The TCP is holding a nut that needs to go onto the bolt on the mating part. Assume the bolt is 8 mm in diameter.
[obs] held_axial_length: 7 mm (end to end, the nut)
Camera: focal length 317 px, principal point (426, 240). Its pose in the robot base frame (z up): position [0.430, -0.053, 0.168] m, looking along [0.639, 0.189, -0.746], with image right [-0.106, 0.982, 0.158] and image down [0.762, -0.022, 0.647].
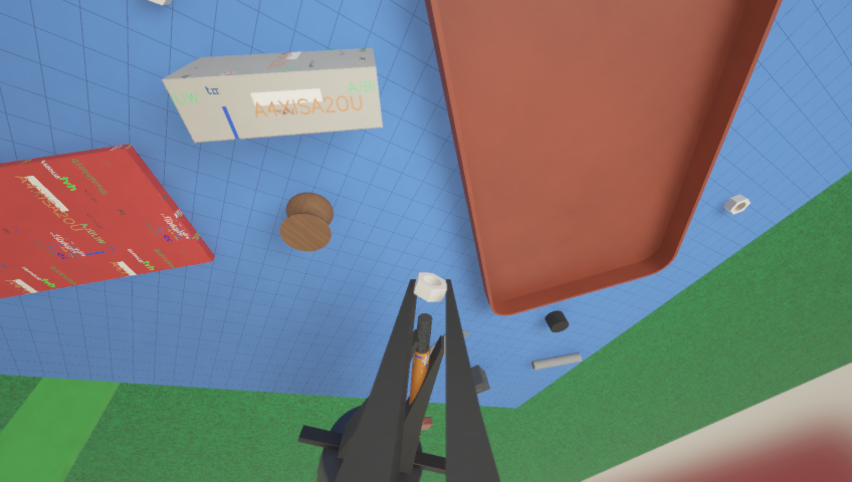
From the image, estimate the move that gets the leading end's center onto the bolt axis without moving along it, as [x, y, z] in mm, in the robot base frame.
[2.4, 3.6, -13.9]
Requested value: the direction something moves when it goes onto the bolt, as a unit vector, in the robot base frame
[0.99, 0.00, 0.17]
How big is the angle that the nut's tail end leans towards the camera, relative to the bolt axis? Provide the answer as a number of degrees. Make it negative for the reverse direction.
-9.8
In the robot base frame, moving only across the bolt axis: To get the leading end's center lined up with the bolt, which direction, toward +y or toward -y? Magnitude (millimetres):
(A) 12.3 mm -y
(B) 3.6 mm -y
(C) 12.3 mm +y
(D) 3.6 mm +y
D
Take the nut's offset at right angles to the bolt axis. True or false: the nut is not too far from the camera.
True
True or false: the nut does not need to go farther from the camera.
False
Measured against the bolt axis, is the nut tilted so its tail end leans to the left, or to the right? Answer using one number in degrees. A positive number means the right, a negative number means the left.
13.6
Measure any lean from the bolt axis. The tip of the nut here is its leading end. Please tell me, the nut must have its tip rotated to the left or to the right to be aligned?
To the right.
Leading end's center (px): (427, 293)
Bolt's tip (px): (425, 317)
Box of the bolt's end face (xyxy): [417, 312, 432, 323]
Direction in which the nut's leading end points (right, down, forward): [-0.32, 0.88, 0.34]
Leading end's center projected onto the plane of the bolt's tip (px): (423, 338)
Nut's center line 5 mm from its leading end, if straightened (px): (428, 284)
